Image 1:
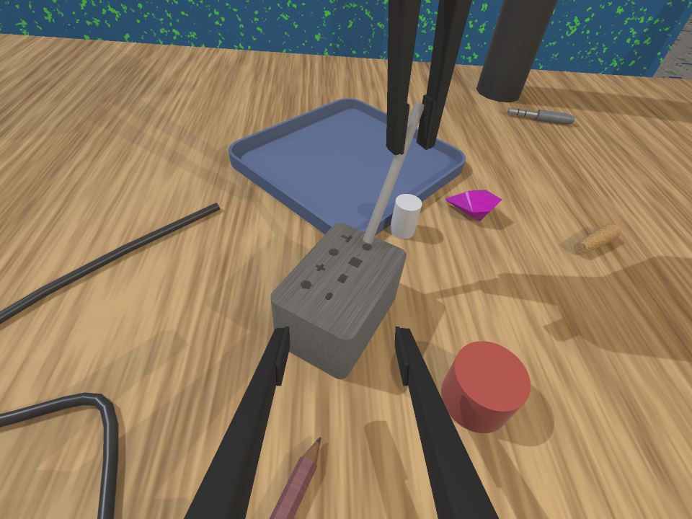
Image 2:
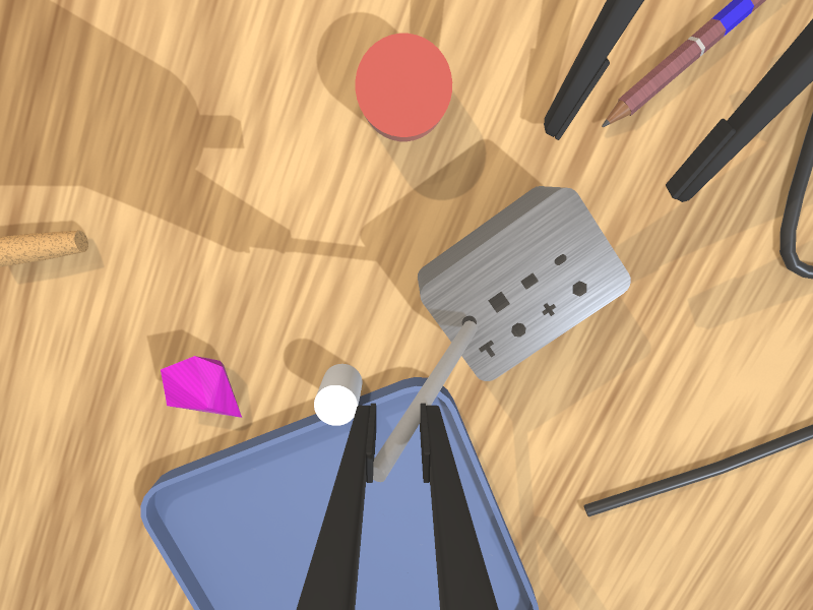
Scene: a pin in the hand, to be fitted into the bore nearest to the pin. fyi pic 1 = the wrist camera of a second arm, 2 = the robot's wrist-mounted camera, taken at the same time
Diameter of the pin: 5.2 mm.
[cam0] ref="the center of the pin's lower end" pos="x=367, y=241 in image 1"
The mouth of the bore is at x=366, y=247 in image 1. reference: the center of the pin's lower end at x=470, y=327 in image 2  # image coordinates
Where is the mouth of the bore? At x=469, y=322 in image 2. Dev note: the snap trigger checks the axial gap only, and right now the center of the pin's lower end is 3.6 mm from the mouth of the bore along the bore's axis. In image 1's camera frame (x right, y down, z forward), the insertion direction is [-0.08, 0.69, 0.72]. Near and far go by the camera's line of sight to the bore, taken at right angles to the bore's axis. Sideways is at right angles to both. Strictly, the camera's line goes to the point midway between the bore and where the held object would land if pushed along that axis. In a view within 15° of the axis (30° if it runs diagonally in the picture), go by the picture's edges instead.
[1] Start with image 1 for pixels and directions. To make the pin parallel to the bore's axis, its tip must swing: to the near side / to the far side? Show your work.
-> If it were straight, the pin would be seen about 46° from end-on
It's seen about 76° from end-on
Its tail end leans 76 - 46 = 30° to the far side, so its tip points to the near side
Answer: far side
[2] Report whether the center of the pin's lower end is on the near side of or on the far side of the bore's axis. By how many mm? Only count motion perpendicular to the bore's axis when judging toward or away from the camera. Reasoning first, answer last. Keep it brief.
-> Image 1: tip at x=367, y=241, bore at x=366, y=247
Image 2: tip at x=470, y=327, bore at x=469, y=322
Let g be the gap along the axis, d the offset away from image 1's camera, and s the offset to the right in image 1
s ≈ -0.4 mm
In image 1 it looks 2.9 mm out along the axis: 0.71 g + 0.7 d = 2.9
In image 2 it looks -0.2 mm across the axis (right is positive): -0.85 d - 0.53 s = -0.2
Solving: g = 3.6 mm, d = 0.5 mm
Answer: far side, 0.5 mm
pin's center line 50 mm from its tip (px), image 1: x=402, y=149
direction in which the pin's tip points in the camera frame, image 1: [-0.33, 0.90, 0.29]
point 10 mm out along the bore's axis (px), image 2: x=472, y=330
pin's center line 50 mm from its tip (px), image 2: x=412, y=417
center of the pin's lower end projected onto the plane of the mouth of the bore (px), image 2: x=469, y=324
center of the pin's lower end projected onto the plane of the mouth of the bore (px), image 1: x=366, y=246
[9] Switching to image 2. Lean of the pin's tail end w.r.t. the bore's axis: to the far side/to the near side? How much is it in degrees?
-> far side, 5°
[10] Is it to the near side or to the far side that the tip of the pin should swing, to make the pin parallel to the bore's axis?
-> far side
